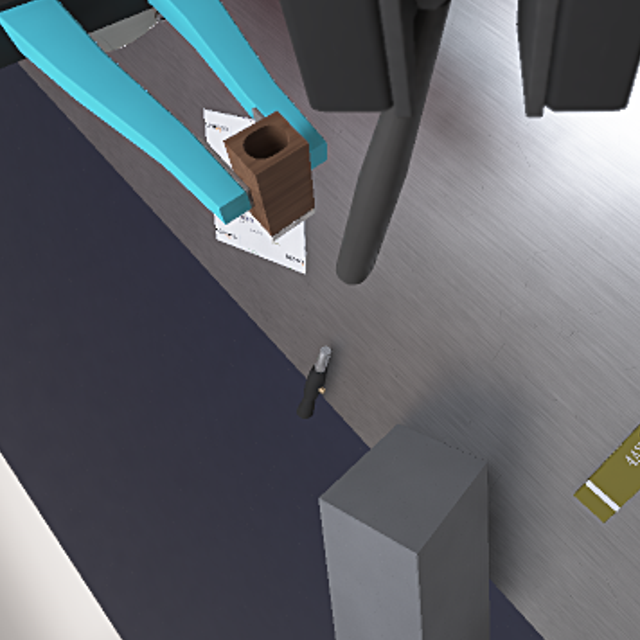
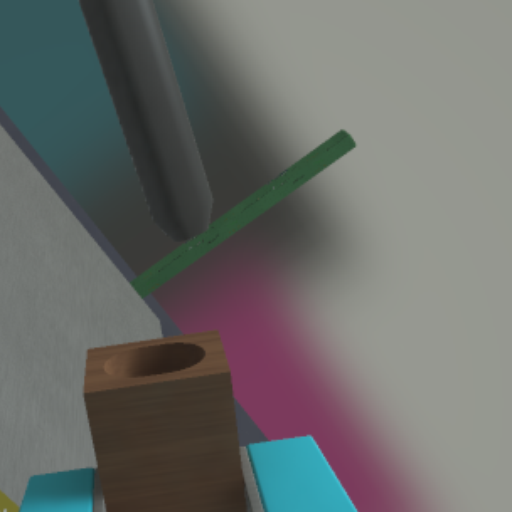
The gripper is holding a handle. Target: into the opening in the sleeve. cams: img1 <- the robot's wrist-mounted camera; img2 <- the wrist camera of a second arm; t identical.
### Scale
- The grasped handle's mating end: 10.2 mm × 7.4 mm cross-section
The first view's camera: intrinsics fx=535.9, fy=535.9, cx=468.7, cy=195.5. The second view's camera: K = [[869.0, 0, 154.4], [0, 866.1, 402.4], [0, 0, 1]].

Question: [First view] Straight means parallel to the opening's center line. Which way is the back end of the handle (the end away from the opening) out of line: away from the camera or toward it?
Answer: Away from the camera
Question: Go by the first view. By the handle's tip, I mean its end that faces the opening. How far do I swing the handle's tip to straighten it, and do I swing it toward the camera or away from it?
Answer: 6°, away from the camera
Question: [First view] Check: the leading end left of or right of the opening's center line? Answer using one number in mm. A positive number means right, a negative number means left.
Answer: 16.4
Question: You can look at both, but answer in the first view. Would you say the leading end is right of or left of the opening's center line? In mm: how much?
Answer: right, 16.4 mm
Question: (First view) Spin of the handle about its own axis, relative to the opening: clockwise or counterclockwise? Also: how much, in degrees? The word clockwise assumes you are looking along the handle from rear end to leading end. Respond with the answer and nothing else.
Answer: counterclockwise, 20 degrees
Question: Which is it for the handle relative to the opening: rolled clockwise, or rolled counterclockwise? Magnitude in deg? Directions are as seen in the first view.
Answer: counterclockwise, 20 degrees
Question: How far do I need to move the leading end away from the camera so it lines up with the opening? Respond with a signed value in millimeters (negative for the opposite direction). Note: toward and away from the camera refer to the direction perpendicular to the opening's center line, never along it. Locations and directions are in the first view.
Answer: 41.3
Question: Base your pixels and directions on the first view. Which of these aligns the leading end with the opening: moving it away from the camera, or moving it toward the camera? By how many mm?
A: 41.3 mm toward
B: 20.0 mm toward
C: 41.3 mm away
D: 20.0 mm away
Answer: C
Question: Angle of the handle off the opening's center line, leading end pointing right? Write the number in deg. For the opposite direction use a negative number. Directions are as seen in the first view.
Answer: -8
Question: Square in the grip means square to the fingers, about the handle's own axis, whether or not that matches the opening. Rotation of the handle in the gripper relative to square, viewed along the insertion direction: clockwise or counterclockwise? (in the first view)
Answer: Clockwise
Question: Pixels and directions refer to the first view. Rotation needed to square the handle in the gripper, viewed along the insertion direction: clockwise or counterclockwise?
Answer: Counterclockwise
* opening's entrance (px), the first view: [266, 141]
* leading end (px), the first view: [353, 273]
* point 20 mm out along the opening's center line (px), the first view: [255, 91]
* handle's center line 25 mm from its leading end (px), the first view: [371, 212]
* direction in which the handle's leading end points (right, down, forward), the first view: [-0.31, 0.59, 0.75]
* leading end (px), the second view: [190, 234]
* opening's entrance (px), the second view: [154, 359]
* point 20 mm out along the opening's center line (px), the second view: [127, 187]
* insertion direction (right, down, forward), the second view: [0.14, 0.90, 0.42]
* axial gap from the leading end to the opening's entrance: 3.0 mm
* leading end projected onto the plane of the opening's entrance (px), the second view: [192, 252]
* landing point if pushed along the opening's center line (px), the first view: [352, 278]
